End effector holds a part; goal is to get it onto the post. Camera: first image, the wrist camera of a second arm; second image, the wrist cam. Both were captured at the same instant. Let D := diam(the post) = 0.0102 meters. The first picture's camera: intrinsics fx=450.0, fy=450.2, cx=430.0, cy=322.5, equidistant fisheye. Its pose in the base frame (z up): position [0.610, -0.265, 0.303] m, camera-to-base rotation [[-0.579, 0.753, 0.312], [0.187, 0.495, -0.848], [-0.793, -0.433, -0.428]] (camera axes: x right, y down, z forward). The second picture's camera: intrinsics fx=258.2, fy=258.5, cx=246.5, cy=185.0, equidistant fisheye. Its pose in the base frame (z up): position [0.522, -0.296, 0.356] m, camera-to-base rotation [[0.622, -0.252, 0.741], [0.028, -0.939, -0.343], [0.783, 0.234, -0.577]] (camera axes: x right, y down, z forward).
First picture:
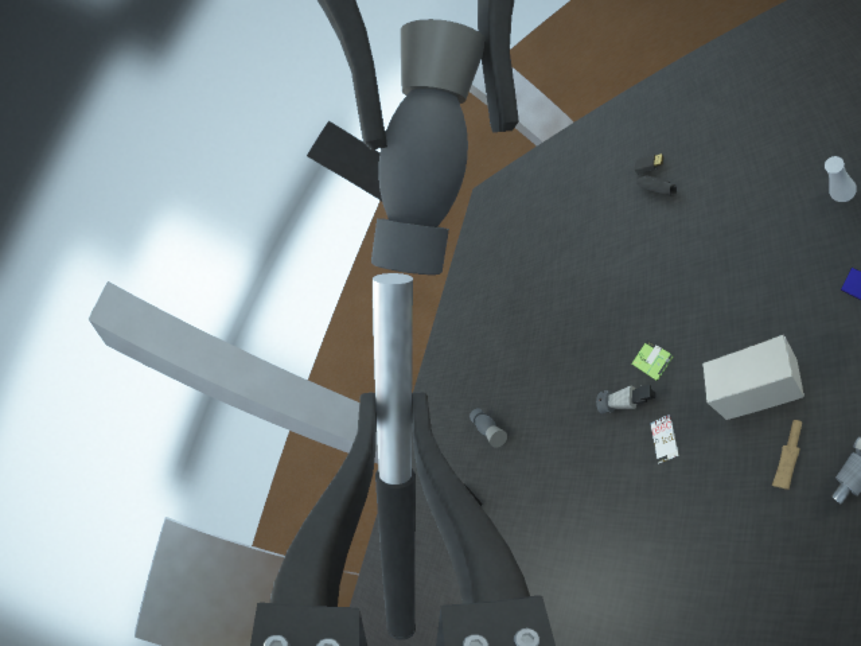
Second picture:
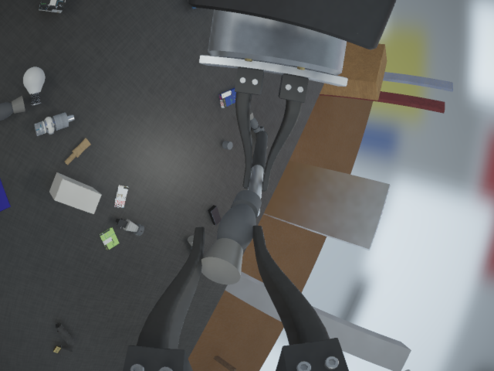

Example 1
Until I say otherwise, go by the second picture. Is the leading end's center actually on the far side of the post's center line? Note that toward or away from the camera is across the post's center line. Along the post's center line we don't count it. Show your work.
The second picture: leading end at [248, 200], post at [251, 211]
The first picture: leading end at [406, 268], post at [392, 278]
Let g be the gap along the axis, d the offset away from the second picture's camera, and s the offset to the right in the second picture
s ≈ -3.1 mm
In the second picture it looks -6.3 mm out along the axis: 0.57 g + 0.82 d + 0.01 s = -6.3
In the first picture it looks 2.4 mm out along the axis: 0.96 g + 0.27 d = 2.4
Solving: g = 5.8 mm, d = -11.7 mm
=> No

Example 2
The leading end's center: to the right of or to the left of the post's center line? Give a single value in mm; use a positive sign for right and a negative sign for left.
-3.1

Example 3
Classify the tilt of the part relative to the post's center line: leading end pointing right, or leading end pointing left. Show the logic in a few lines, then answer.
Leading end at [248, 200]
50 mm back along its center line: [222, 264]
If it were straight, that would be at [238, 259]
The difference has a component of 15.5 px left
At about 2.21 px/mm, that's 15.5 / 2.21 = 7.0 mm
Its rear end leans asin(7.0 / 50) = 8° that way, so its leading end points right
=> Right

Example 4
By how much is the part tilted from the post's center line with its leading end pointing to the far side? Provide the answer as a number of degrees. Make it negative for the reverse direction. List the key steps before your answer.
Leading end at [248, 200]
50 mm back along its center line: [222, 264]
If it were straight, that would be at [238, 259]
The difference has a component of 8.6 px to the far side
At about 1.5 px/mm, that's 8.6 / 1.5 = 5.7 mm
Its rear end leans asin(5.7 / 50) = 7° that way, so its leading end points to the near side
=> -7
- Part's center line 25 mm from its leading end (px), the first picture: [423, 157]
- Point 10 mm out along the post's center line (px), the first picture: [392, 239]
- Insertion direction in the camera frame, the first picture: [-0.02, 0.93, 0.36]
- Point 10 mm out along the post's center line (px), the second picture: [250, 220]
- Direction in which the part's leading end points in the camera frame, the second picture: [0.25, -0.55, 0.80]
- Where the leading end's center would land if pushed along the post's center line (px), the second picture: [249, 196]
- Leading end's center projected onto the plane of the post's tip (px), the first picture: [406, 292]
